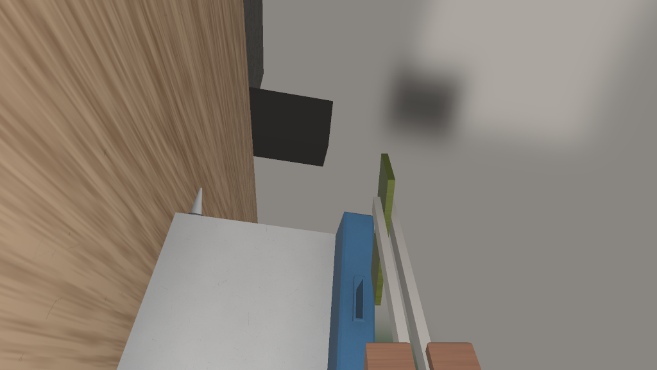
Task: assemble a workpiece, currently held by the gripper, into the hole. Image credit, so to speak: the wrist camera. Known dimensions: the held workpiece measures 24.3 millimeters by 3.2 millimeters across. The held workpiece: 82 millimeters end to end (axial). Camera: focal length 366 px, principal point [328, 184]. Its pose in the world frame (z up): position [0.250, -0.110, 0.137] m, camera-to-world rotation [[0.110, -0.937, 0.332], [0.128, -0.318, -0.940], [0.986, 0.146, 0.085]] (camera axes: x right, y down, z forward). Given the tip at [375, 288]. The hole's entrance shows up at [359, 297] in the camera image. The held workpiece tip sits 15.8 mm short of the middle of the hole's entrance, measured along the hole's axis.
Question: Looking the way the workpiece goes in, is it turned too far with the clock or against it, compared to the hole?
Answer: Against it
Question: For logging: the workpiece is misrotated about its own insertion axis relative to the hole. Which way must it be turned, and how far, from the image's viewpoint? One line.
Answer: clockwise 2.2 degrees
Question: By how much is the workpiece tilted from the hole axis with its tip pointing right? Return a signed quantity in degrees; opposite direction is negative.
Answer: 8.3
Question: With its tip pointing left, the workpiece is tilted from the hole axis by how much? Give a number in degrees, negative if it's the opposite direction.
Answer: -8.3
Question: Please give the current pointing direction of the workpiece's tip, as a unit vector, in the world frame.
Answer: [-0.60, -0.78, 0.17]
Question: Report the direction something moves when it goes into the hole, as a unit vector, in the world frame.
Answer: [-0.30, -0.95, 0.00]
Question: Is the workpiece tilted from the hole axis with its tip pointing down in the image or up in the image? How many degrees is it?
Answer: Down, 20.7 degrees
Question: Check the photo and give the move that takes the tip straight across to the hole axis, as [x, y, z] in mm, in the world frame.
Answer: [-0.5, 0.2, -5.8]
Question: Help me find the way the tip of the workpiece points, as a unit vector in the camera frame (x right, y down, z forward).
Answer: [0.00, 0.84, 0.55]
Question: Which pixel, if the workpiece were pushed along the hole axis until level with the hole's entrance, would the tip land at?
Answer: [368, 297]
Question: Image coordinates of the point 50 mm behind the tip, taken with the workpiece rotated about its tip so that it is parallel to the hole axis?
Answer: [402, 250]
